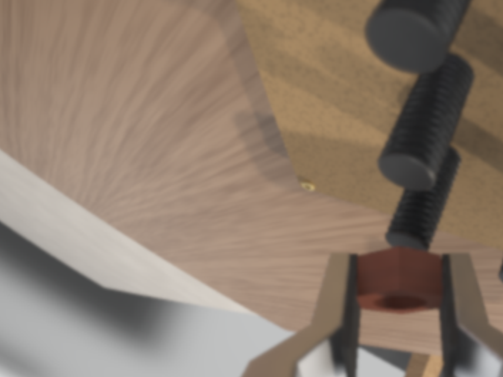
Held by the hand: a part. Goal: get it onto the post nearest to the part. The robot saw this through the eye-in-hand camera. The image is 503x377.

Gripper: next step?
Swing the part's back end 20° left, pivoting on its leading end. Shift the part 1.3 mm away from the camera. Then push it straight on.
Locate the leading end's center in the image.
[399, 262]
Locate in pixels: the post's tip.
[405, 245]
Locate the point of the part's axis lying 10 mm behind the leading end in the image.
[399, 302]
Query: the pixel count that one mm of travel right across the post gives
4.0
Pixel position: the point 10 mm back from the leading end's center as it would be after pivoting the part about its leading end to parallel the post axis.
[385, 299]
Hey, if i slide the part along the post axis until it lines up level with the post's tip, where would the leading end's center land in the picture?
[407, 243]
